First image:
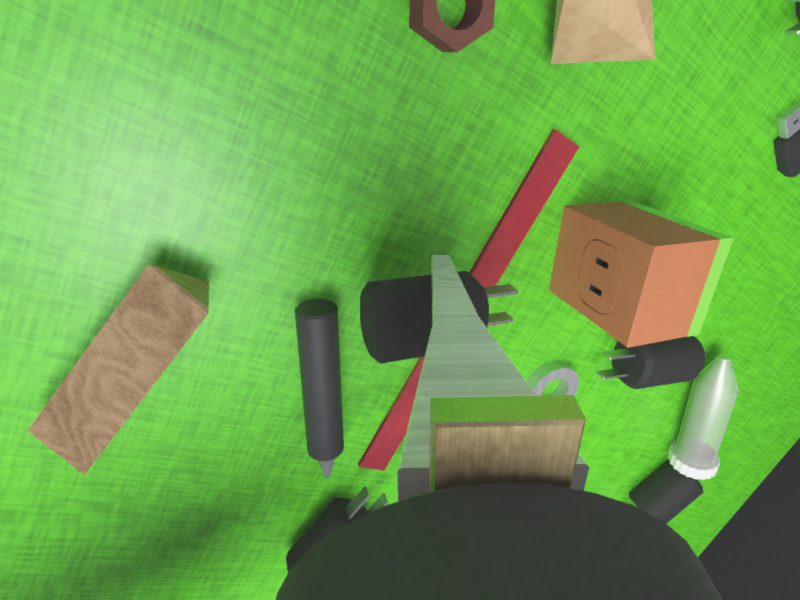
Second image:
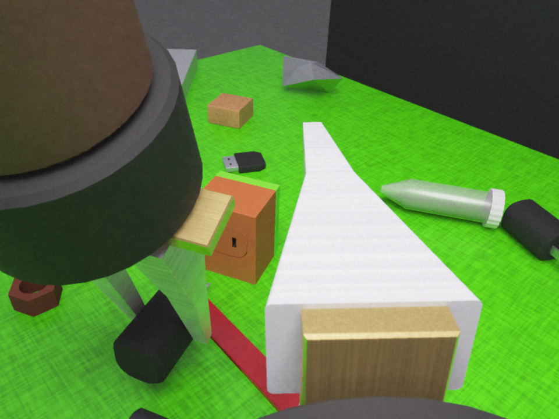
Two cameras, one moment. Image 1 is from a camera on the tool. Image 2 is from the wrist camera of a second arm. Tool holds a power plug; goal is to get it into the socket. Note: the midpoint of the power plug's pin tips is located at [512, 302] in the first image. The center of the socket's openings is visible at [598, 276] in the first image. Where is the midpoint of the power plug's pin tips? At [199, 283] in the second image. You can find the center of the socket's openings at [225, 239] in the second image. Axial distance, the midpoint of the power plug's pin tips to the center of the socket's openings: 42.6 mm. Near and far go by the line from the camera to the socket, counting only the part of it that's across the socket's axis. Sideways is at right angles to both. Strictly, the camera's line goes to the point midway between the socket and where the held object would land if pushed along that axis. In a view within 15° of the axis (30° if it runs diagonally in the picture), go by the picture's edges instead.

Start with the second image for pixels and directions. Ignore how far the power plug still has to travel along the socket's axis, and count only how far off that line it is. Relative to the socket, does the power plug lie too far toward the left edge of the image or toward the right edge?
It lies too far toward the right edge.

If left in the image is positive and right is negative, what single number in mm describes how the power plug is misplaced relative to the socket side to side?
-3.9 mm

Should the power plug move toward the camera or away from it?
away

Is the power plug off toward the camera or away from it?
toward

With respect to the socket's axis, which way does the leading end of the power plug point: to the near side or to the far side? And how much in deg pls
0°
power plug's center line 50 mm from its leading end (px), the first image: [394, 319]
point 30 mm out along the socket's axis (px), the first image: [538, 284]
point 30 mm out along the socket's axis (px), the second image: [201, 269]
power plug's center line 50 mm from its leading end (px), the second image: [148, 349]
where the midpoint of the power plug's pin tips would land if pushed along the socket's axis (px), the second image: [233, 239]
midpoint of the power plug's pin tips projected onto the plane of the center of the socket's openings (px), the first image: [599, 290]

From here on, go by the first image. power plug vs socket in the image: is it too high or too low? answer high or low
low

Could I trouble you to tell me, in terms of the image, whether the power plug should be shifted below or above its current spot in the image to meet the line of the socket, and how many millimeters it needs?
Above, 5.9 mm
